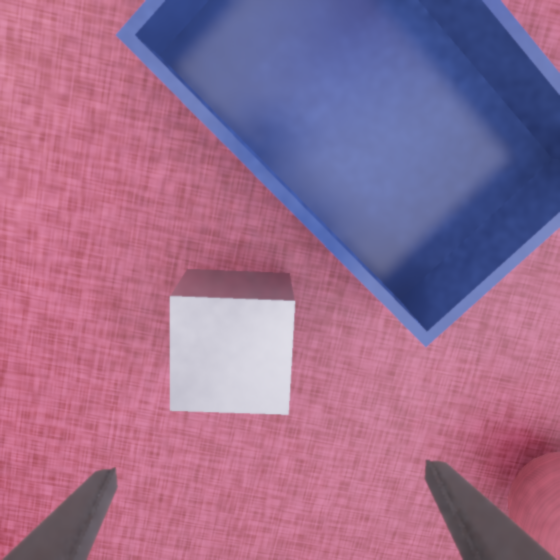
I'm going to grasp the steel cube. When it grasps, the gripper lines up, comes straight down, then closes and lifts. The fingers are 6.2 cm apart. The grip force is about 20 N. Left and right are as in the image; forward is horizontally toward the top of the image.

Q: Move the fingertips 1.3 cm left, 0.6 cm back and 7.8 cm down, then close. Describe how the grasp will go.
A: The fingers miss it, and close on air.

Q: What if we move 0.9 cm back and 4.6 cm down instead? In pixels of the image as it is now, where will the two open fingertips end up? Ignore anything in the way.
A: (161, 412) and (378, 407)

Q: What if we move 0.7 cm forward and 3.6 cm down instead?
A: (151, 373) and (388, 368)

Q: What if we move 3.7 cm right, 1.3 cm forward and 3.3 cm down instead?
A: (292, 354) and (532, 349)
